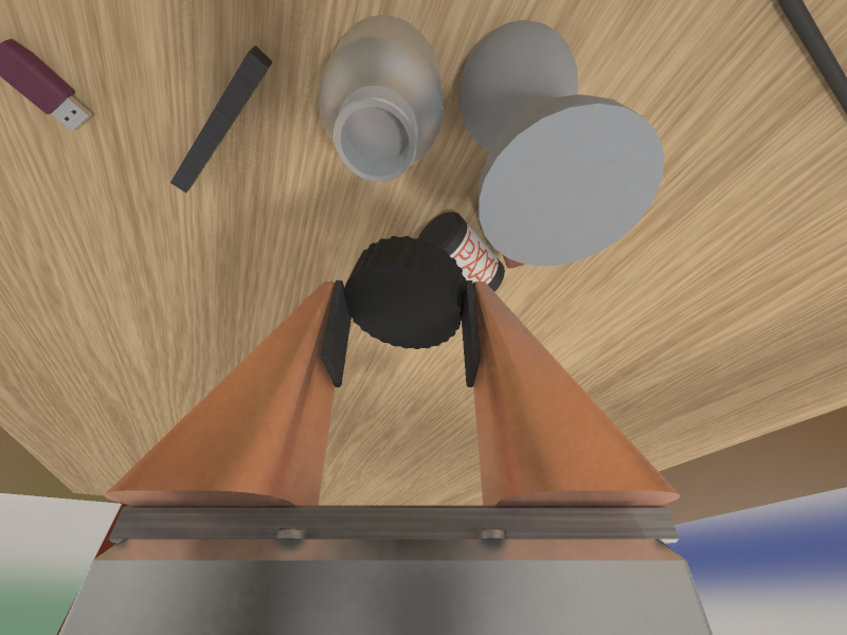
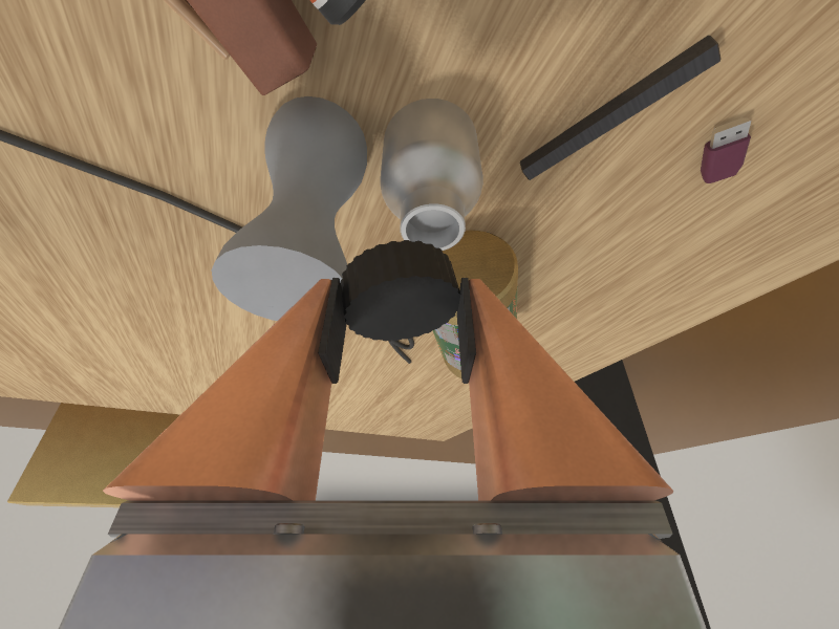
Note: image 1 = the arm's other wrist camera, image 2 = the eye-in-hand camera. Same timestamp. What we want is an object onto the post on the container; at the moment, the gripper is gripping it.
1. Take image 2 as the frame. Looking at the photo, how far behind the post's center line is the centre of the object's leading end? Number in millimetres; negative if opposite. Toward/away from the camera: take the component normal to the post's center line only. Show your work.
Image 2: leading end at (397, 279), post at (432, 230)
Image 1: leading end at (410, 282), post at (375, 144)
Let g be the gap along the axis, d the offset away from image 2's camera, and s the offset to the right in image 2
s ≈ -12.5 mm
In image 2 it looks 14.2 mm out along the axis: 0.7 g + 0.71 d + 0.04 s = 14.2
In image 1 it looks 34.7 mm out along the axis: 0.42 g - 0.87 d + 0.26 s = 34.7
Solving: g = 43.8 mm, d = -22.5 mm
=> -22.5

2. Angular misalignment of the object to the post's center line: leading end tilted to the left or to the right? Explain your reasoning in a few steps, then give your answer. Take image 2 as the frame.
Leading end at (397, 279)
10 mm back along its center line: (403, 306)
If it were straight, that would be at (396, 306)
The difference has a component of 6.4 px to the right
At about 3.4 px/mm, that's 6.4 / 3.4 = 1.9 mm
Its rear end leans asin(1.9 / 10) = 11° that way, so its leading end points to the left
=> left
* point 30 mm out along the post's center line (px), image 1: (365, 191)
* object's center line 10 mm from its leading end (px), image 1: (403, 306)
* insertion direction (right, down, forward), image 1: [0.00, -0.76, 0.65]
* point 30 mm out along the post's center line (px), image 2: (434, 287)
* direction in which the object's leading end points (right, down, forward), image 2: [-0.19, -0.84, 0.50]
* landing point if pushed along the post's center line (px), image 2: (401, 186)
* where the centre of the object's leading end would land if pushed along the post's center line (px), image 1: (413, 204)

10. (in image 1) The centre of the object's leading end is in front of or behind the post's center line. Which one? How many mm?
behind, 20.6 mm
